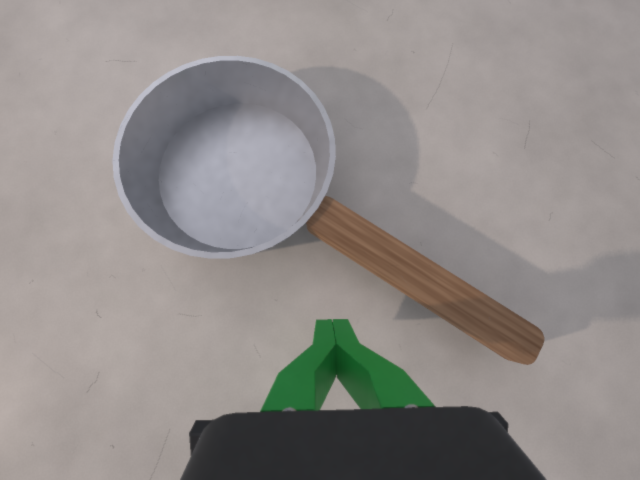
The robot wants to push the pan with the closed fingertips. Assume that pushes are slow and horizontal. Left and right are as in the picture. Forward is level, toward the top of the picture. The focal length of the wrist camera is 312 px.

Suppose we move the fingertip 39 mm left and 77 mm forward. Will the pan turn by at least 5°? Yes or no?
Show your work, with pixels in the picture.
The push goes from (332, 334) to (264, 197).
In the picture, it goes mostly up.
The center of mass is at (252, 177). Projected to the push's height, it's at (246, 165).
The push's line passes through the center of mass.
Pushing up, through the center of mass, slides it with almost no turn.
Answer: No

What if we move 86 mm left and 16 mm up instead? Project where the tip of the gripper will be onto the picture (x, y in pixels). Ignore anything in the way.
(155, 337)
